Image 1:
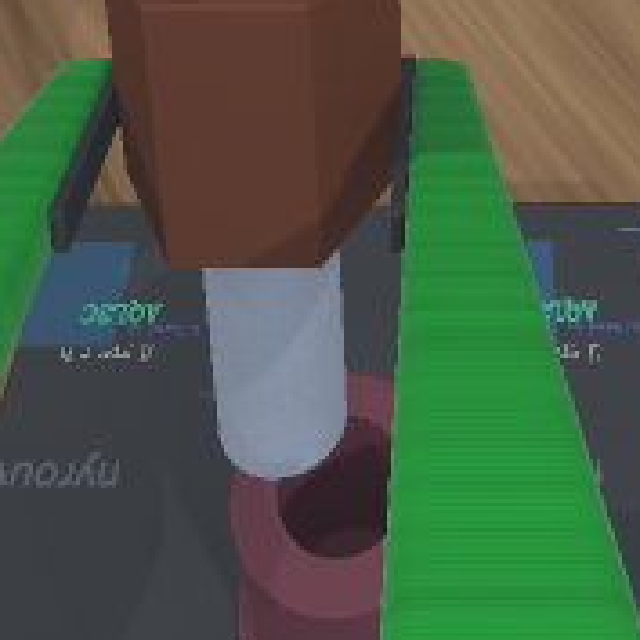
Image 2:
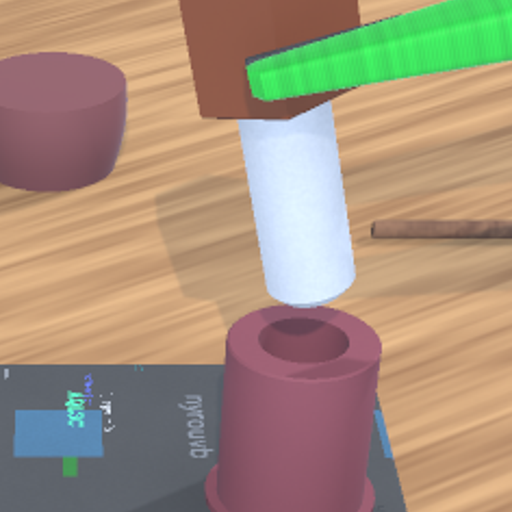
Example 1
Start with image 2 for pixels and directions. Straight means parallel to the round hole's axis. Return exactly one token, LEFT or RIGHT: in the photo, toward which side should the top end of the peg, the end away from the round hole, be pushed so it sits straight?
RIGHT

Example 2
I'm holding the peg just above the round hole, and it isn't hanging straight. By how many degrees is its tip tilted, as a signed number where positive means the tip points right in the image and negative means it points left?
12°

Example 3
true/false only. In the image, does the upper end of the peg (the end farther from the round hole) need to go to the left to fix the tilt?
false

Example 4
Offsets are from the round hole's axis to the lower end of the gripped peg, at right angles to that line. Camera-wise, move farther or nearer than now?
Farther

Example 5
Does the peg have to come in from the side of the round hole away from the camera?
No

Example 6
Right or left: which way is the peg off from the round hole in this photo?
It's off to the right.

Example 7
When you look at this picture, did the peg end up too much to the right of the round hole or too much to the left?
right

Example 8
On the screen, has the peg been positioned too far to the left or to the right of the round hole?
It has been positioned too far to the right.
